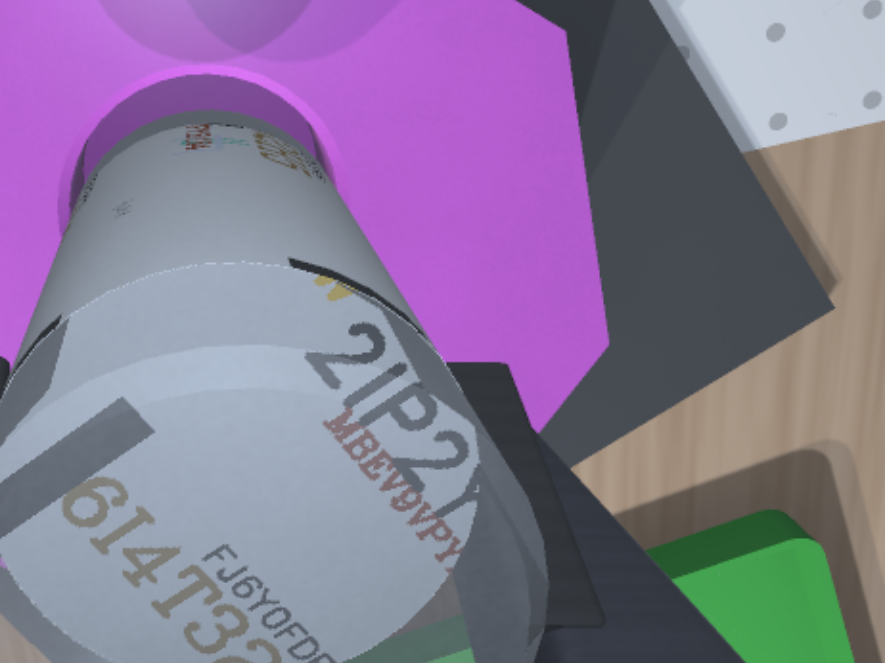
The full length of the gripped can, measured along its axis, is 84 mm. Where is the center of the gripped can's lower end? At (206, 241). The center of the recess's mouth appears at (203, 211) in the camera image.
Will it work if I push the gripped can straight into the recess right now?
Yes. It's lined up and straight, so push it straight in.
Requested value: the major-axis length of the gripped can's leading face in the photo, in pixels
244
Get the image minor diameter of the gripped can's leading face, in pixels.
229
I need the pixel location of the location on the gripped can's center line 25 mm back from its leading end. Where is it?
(212, 303)
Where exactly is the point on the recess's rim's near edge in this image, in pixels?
(191, 76)
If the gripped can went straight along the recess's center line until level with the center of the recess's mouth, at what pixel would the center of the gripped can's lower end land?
(203, 201)
